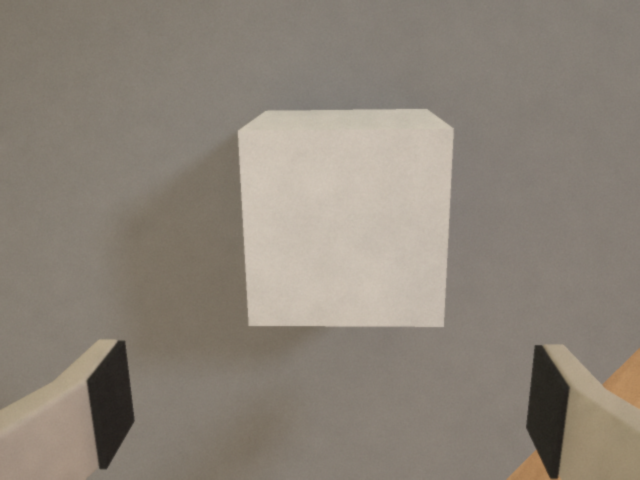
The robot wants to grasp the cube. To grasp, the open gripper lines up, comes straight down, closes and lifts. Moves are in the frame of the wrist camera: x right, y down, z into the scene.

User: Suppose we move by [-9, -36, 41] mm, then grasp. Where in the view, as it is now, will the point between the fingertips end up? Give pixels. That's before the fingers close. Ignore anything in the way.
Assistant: [293, 223]

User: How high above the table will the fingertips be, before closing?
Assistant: 15 mm

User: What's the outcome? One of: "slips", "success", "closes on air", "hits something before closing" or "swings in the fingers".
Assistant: success
